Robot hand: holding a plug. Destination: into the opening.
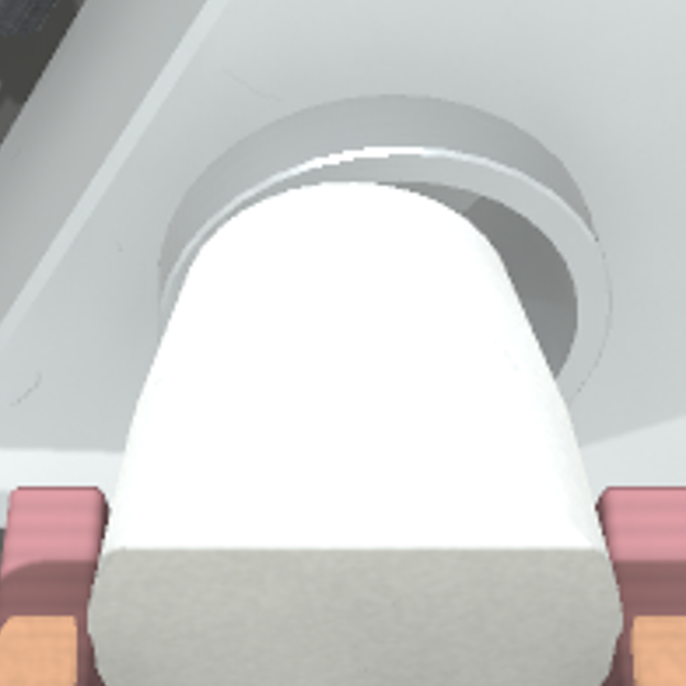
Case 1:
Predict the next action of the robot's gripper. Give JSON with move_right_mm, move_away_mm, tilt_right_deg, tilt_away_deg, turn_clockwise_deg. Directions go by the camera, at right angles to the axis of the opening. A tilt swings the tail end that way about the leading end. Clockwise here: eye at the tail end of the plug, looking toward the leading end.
{"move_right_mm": 3.1, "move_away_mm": 5.4, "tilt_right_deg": 3, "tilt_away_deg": 1, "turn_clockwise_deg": 0}
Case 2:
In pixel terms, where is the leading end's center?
(346, 315)
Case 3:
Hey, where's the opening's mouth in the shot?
(386, 335)
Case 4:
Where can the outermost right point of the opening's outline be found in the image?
(577, 311)
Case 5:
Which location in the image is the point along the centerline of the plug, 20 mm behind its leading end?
(351, 499)
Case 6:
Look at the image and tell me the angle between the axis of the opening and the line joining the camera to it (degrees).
43.5
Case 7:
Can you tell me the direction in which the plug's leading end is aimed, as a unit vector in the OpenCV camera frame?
[0.00, -0.61, 0.79]
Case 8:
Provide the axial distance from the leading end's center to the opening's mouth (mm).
2.5
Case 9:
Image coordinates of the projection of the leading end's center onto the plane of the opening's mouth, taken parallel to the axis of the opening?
(344, 295)
